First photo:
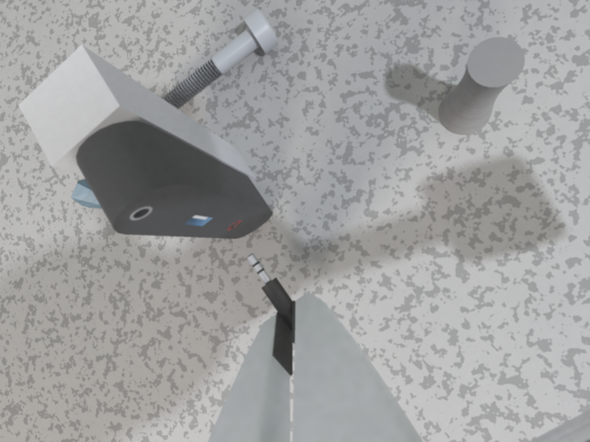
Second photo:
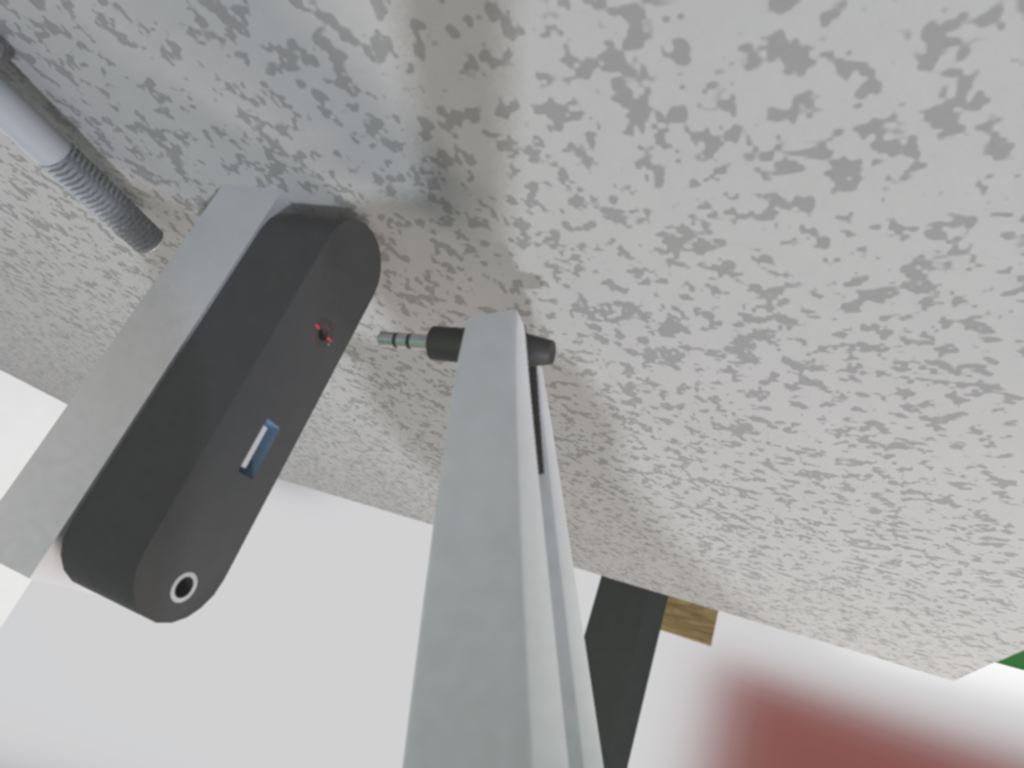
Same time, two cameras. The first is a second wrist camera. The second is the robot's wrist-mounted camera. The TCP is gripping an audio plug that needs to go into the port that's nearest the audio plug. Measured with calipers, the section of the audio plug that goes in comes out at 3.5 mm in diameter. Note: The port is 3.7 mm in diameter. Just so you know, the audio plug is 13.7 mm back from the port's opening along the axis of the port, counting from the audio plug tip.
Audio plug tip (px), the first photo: [249, 255]
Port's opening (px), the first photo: [234, 225]
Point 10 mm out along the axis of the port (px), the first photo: [246, 244]
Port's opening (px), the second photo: [323, 333]
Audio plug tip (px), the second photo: [379, 338]
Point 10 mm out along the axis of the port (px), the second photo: [357, 339]
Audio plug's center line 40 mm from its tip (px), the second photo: [545, 351]
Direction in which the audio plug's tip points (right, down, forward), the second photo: [-0.93, -0.09, 0.36]
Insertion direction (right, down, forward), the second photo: [-0.90, -0.18, 0.40]
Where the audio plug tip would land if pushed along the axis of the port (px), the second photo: [332, 330]
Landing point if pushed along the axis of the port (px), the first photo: [232, 228]

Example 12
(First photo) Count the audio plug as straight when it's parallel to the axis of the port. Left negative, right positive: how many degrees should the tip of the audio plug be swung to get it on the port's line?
2°

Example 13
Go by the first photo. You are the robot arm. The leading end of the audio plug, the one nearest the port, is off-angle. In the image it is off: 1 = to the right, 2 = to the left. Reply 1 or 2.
2

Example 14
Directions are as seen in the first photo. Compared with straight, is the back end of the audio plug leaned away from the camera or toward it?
Away from the camera

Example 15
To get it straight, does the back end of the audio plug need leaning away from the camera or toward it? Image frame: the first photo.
Toward the camera

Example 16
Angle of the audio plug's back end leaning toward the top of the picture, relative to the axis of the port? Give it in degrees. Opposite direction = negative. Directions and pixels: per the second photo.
5

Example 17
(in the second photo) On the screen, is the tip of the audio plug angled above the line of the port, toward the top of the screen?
No
